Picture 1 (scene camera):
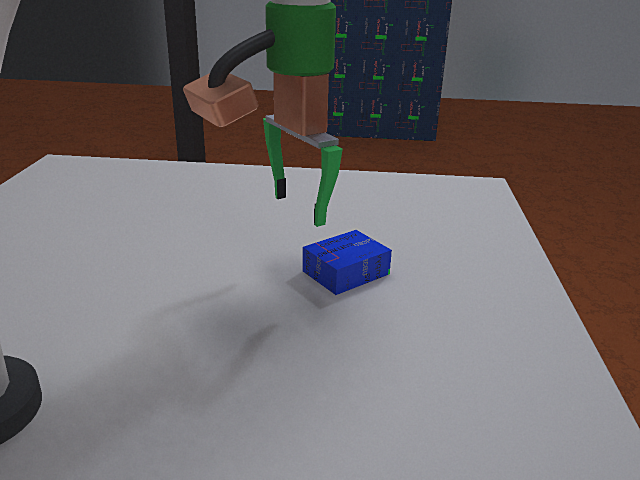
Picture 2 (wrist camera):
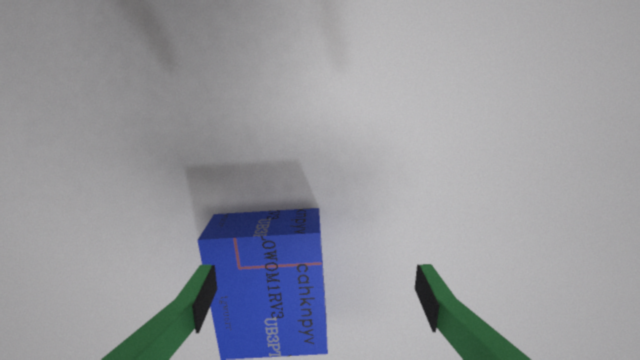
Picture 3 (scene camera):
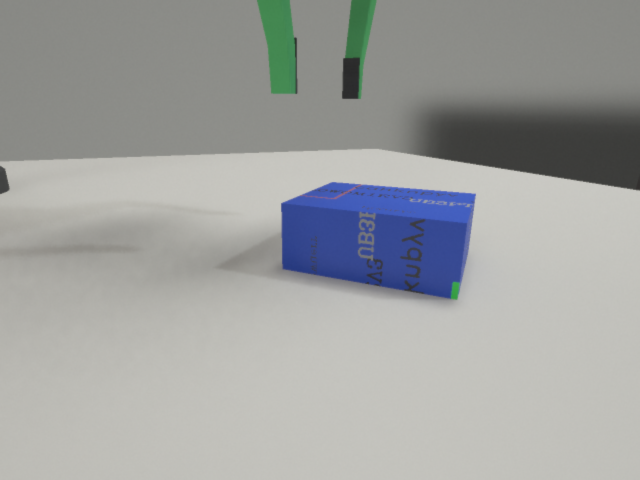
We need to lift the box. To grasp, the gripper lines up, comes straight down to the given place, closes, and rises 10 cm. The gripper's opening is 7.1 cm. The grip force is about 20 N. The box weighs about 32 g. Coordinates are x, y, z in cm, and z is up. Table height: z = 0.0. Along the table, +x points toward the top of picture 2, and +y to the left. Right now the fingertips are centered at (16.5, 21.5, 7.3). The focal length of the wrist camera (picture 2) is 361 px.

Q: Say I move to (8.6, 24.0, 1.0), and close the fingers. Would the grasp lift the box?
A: Yes

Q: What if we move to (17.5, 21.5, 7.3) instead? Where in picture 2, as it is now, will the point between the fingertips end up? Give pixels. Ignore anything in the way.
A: (316, 253)

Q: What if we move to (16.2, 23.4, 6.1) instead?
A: (266, 265)

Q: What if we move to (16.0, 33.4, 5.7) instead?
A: (19, 265)

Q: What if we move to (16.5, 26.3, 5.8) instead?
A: (195, 254)

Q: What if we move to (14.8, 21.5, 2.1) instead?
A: (316, 245)

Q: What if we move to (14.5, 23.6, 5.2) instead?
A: (267, 286)
